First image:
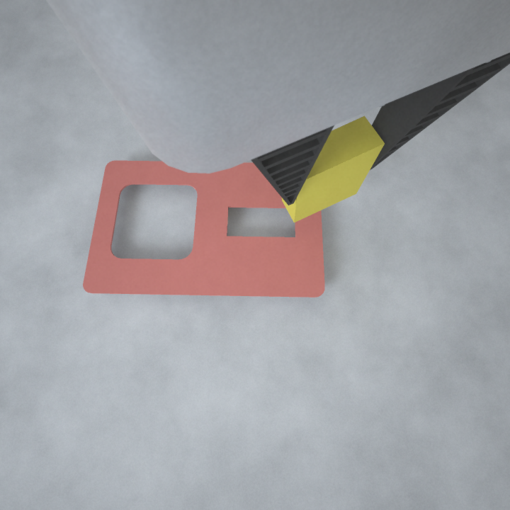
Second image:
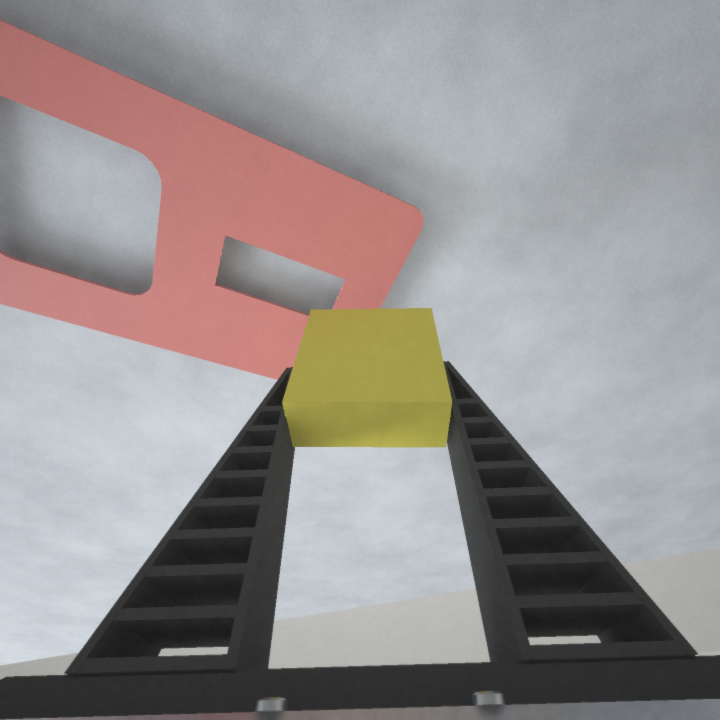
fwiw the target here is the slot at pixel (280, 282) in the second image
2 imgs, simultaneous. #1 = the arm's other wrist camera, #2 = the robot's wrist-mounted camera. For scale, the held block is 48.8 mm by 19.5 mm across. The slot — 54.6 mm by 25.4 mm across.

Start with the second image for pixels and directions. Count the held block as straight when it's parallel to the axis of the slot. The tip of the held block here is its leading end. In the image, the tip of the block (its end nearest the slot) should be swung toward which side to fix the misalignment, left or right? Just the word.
left

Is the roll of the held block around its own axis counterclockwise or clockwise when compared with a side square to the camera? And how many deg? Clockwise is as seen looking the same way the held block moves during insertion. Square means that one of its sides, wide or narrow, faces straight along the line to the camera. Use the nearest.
4° counterclockwise

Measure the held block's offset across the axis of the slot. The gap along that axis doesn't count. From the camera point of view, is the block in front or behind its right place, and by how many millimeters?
Behind, 2.4 mm

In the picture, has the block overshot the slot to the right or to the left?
It has overshot to the right.

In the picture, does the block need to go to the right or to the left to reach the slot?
It needs to go to the left.

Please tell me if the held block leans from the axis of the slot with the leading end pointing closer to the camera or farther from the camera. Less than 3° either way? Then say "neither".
neither

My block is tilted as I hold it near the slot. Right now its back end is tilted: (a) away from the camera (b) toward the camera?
b

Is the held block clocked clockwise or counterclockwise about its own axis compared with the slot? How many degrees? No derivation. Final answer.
26° counterclockwise

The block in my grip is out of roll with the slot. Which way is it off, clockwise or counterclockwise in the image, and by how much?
Counterclockwise, by 26°.
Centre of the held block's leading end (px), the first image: (318, 197)
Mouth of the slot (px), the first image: (261, 221)
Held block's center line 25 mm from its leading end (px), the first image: (323, 178)
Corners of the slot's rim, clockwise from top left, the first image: (228, 206), (294, 207), (295, 237), (226, 236)
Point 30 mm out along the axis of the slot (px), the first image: (261, 205)
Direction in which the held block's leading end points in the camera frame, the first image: [0.09, 0.27, 0.96]
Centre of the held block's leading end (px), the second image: (371, 329)
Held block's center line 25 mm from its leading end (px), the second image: (369, 365)
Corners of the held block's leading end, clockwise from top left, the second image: (310, 309), (431, 307), (428, 347), (316, 348)
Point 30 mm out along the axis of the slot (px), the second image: (270, 318)
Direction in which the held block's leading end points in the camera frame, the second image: [0.04, -0.59, 0.81]
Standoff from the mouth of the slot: 27.7 mm
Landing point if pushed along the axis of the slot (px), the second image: (368, 295)
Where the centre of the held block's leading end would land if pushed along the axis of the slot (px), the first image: (311, 212)

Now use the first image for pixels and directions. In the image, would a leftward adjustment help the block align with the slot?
Yes

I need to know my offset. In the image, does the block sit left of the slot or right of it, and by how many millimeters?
Right of it, 36.8 mm
